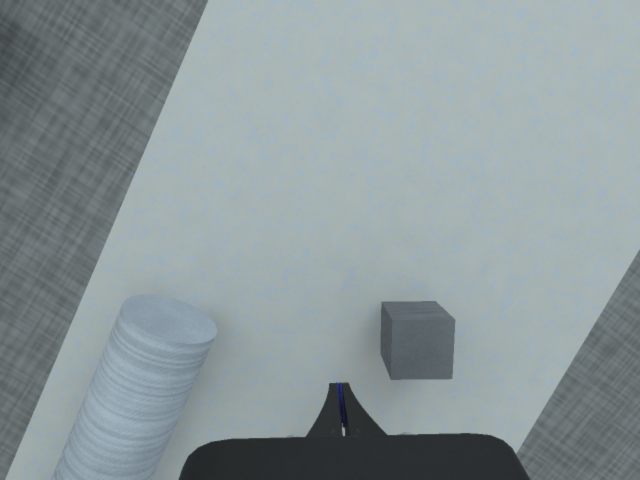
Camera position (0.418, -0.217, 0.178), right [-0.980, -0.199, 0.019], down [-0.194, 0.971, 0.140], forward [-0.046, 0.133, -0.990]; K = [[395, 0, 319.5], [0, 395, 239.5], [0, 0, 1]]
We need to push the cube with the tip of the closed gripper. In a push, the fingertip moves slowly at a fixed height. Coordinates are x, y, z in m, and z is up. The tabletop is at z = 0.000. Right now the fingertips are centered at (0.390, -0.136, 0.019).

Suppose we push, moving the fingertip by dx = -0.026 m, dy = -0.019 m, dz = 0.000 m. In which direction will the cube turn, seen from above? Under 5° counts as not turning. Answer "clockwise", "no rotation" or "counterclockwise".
counterclockwise

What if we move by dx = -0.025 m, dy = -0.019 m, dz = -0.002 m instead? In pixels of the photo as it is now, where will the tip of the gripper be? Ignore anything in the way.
(403, 353)

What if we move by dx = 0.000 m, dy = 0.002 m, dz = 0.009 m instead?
(339, 402)
